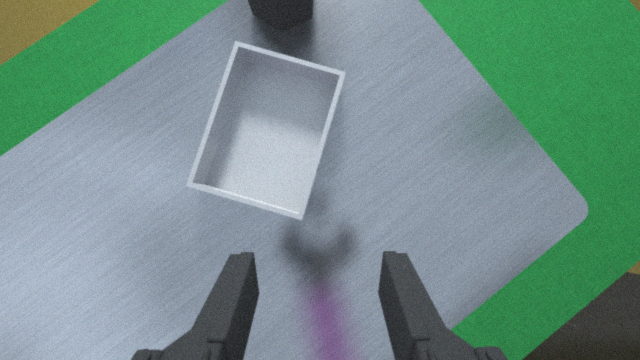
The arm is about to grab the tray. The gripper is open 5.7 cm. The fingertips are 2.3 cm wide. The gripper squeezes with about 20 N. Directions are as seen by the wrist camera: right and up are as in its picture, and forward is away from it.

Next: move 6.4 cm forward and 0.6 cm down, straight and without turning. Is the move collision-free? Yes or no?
Yes

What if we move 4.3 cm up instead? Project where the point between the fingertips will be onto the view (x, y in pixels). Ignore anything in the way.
(318, 179)

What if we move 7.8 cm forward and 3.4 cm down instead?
(319, 281)
